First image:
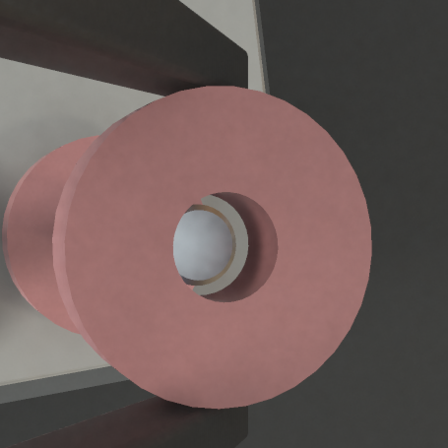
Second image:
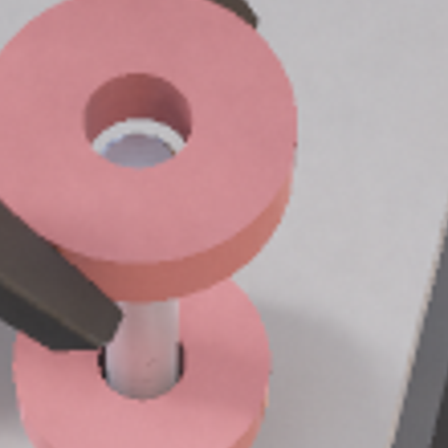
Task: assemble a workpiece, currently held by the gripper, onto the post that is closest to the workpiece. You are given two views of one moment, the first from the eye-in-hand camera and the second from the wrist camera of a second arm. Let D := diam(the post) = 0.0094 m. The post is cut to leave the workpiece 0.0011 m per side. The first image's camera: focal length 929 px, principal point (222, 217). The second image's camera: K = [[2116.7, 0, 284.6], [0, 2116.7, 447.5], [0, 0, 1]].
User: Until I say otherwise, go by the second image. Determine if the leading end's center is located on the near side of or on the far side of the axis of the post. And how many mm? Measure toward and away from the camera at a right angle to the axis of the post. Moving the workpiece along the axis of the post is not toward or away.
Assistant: 0.0 mm
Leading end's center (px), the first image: (200, 244)
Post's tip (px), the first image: (199, 245)
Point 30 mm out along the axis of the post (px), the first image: (303, 255)
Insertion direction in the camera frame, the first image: [-0.31, 0.00, 0.95]
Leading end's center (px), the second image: (139, 165)
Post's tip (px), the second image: (138, 166)
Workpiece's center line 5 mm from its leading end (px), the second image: (138, 141)
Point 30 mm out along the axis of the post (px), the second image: (135, 10)
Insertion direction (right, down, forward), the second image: [-0.05, 0.38, 0.92]
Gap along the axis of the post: 0.3 mm
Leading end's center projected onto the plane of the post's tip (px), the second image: (139, 166)
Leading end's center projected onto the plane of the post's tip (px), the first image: (200, 244)
